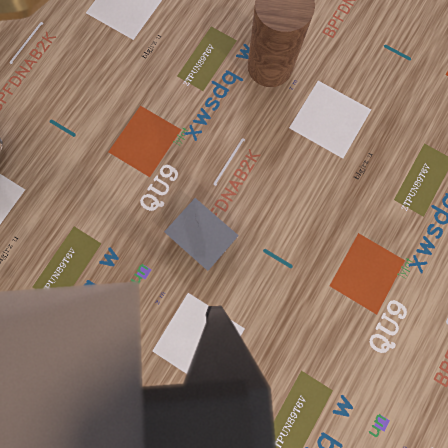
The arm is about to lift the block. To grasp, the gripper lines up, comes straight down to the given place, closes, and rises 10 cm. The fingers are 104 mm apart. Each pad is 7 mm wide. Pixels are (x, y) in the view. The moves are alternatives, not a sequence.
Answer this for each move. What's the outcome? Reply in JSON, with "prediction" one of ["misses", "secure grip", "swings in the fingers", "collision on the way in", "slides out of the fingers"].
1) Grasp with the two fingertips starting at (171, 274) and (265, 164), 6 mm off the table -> {"prediction": "secure grip"}
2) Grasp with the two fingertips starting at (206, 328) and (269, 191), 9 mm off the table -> {"prediction": "misses"}
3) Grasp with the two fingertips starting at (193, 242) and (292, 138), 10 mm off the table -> {"prediction": "collision on the way in"}
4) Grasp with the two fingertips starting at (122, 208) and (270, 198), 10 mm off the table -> {"prediction": "slides out of the fingers"}
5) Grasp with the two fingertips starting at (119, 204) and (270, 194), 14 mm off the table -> {"prediction": "slides out of the fingers"}
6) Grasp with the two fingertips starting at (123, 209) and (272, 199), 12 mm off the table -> {"prediction": "slides out of the fingers"}
